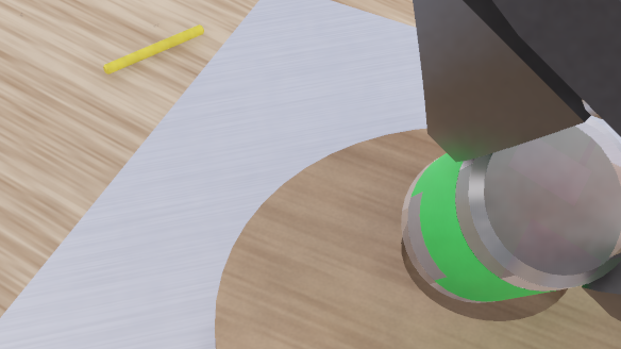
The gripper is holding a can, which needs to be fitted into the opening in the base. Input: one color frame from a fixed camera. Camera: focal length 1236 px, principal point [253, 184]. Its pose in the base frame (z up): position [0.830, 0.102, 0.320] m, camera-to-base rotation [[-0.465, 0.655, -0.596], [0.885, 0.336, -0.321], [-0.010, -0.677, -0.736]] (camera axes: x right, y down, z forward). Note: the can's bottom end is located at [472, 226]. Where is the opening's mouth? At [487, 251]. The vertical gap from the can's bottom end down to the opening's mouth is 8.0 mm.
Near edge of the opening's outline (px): [475, 318]
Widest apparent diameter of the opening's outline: 176 px
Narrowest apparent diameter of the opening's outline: 131 px
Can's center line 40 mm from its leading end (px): [550, 198]
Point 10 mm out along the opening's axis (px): [494, 220]
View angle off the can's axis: 21°
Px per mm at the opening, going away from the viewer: 3.6
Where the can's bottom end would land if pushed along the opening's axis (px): [467, 251]
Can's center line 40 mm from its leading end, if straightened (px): [498, 83]
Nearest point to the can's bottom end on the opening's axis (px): [492, 226]
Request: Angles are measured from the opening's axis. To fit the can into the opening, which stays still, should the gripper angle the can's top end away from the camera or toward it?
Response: Angle the top end 30 degrees away from the camera.
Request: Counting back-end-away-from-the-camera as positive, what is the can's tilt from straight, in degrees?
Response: -30 degrees
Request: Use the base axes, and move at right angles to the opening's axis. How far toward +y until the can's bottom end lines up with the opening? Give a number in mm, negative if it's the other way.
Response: 3.7
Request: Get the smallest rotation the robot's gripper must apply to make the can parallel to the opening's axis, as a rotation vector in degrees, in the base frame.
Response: [25, -24, 0]
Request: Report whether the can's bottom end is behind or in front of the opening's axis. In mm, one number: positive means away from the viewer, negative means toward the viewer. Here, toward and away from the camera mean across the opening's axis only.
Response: -1.2
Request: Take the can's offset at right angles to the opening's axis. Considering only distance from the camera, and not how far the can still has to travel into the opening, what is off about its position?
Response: It is too close to the camera
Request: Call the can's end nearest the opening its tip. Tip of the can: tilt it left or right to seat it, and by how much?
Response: Right by 18°
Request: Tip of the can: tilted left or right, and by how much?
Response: Left by 18°
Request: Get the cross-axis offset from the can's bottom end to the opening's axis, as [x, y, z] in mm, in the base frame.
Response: [-2.0, 3.7, 0.0]
